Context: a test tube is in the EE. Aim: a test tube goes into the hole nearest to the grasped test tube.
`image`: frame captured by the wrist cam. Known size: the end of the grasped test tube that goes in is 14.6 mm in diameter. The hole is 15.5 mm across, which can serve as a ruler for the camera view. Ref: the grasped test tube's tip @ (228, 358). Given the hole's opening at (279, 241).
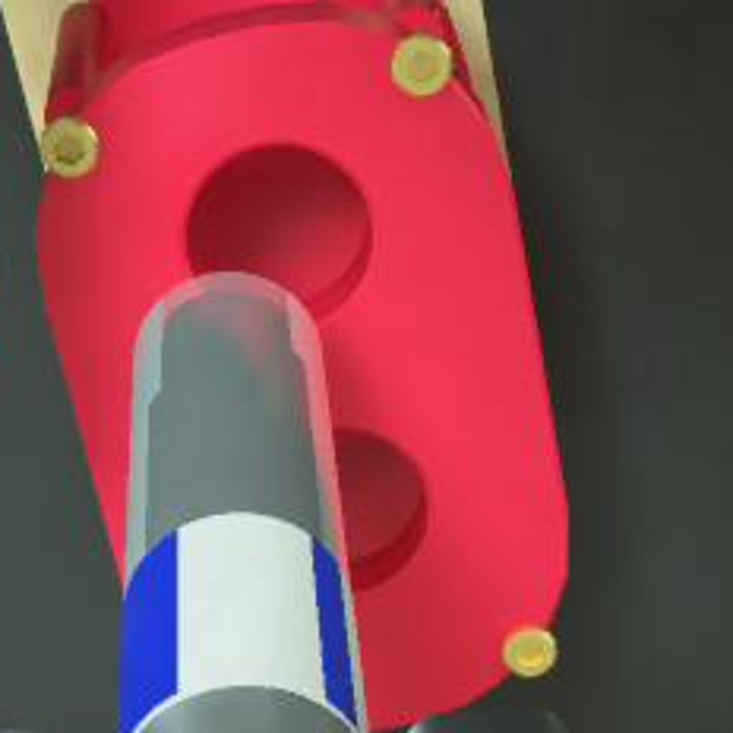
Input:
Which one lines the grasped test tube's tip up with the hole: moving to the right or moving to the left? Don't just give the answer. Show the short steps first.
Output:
Tip at (228, 358), hole at (279, 241)
Gap along the axis ≈ 17.6 mm
Pushed straight in, it lands at (225, 283)
Its miss has a component of 57.0 px to the left
Scale that way ≈ 12.1 px/mm
Offset = 57.0 / 12.1 = 4.7 mm
=> Right

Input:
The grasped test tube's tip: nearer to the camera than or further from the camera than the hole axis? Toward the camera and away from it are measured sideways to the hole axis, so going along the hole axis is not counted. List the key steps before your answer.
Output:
Tip at (228, 358), hole at (279, 241)
Gap along the axis ≈ 17.6 mm
Pushed straight in, it lands at (225, 283)
Its miss has a component of 37.8 px further from the camera
Scale that way ≈ 11.85 px/mm
Offset = 37.8 / 11.85 = 3.2 mm
=> Further

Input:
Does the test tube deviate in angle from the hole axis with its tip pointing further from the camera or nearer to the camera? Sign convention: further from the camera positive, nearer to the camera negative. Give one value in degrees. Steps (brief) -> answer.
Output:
If it were straight, the test tube would be seen about 20° from end-on
It's seen about 22° from end-on
Its rear end leans 22 - 20 = 2° further from the camera, so its tip points nearer to the camera
=> -2

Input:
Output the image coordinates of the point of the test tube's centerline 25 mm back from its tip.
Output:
(233, 497)

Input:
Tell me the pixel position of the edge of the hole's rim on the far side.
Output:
(285, 332)

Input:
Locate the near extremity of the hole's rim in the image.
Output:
(273, 147)

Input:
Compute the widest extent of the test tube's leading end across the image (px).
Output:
169

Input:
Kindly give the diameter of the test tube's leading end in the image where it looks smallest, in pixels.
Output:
160

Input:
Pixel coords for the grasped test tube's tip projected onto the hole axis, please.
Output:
(286, 313)
